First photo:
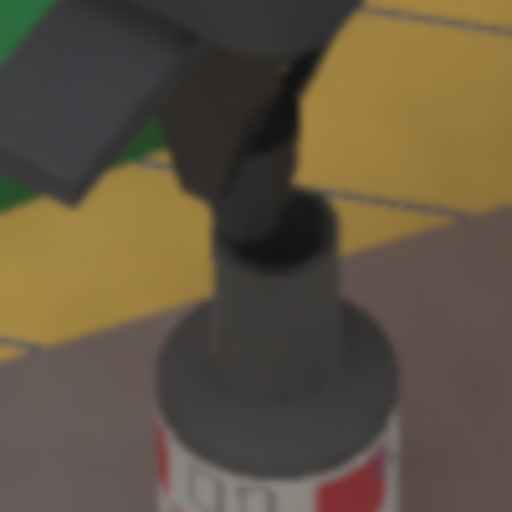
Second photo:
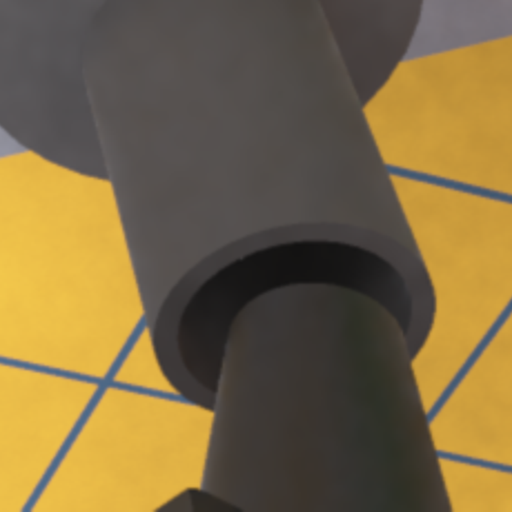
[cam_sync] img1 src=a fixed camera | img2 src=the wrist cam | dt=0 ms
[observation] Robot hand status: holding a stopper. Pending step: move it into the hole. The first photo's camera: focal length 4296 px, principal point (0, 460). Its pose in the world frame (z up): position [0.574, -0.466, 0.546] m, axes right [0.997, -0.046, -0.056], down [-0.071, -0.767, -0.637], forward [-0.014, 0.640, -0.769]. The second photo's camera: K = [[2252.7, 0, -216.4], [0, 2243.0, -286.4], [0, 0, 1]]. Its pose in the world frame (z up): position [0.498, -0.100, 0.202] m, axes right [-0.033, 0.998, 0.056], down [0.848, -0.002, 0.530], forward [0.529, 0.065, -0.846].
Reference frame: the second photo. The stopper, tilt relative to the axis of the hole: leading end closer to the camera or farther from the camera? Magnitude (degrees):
5 deg farther
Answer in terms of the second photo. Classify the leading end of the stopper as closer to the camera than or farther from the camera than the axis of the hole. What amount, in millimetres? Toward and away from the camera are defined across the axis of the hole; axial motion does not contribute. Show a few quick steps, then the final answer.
The second photo: leading end at (316, 346), hole at (294, 325)
The first photo: leading end at (247, 207), hole at (275, 228)
Let g be the gap along the axis, d the offset away from the second photo's camera, and s the offset to the right in the second photo
s ≈ 0.9 mm
In the second photo it looks 1.5 mm out along the axis: 0.76 g + 0.65 d = 1.5
In the first photo it looks -3.9 mm across the axis (right is positive): 0.9 d - 0.44 s = -3.9
Solving: g = 5.3 mm, d = -3.9 mm
=> 3.9 mm closer
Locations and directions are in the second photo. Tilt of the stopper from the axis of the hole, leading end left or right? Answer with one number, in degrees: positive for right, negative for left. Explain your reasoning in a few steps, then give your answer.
Leading end at (316, 346)
10 mm back along its center line: (322, 476)
If it were straight, that would be at (360, 480)
The difference has a component of 35.4 px left
At about 17.58 px/mm, that's 35.4 / 17.58 = 2.0 mm
Its rear end leans asin(2.0 / 10) = 12° that way, so its leading end points right
=> 12
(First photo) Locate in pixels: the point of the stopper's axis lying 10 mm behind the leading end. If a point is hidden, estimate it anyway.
(247, 170)
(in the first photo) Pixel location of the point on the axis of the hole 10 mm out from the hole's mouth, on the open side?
(275, 179)
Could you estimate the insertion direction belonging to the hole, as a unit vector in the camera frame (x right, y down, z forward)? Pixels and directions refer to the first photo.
[0.06, 0.64, 0.77]
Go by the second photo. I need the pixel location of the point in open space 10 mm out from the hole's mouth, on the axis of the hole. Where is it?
(335, 450)
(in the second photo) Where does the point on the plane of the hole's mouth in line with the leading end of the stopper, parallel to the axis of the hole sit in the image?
(294, 281)
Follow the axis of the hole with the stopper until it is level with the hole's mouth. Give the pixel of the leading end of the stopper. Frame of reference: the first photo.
(248, 233)
